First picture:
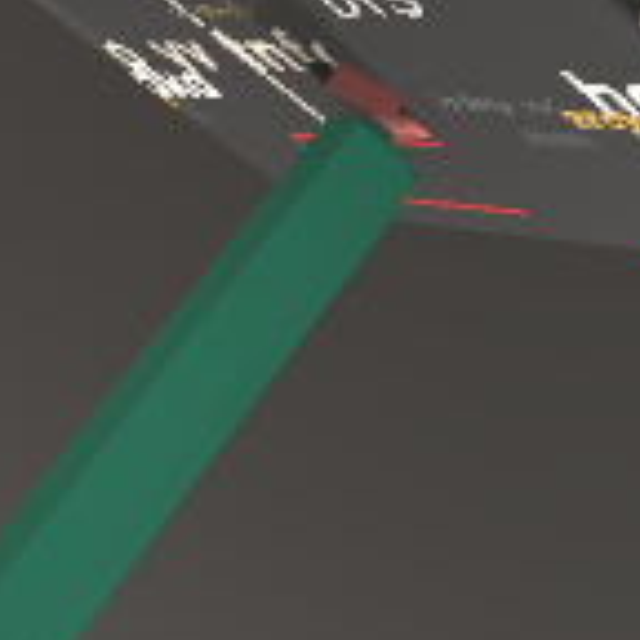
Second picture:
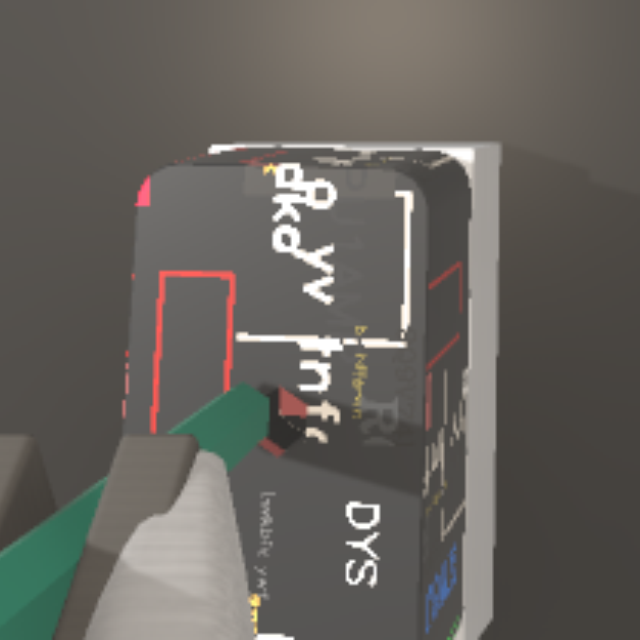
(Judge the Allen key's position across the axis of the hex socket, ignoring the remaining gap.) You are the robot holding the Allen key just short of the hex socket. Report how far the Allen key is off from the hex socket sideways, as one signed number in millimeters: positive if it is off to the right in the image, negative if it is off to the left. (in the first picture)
+2.9 mm
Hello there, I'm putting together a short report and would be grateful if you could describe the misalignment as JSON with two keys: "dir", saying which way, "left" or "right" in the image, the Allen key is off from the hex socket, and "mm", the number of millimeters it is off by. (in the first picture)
{"dir": "right", "mm": 2.9}
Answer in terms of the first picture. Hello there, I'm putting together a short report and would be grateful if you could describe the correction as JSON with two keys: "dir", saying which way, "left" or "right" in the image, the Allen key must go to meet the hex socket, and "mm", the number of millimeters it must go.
{"dir": "left", "mm": 2.9}
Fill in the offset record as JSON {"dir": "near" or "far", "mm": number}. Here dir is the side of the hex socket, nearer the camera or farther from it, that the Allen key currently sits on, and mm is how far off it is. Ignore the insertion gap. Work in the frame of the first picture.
{"dir": "far", "mm": 3.0}
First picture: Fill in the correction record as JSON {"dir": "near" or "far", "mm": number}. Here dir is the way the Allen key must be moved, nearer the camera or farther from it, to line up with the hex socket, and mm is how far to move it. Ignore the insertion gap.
{"dir": "near", "mm": 3.0}
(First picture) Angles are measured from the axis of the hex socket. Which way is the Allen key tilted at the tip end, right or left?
Right
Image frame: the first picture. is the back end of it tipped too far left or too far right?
left
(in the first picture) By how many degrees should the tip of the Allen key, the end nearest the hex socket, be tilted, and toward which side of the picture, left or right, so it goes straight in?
10° to the left
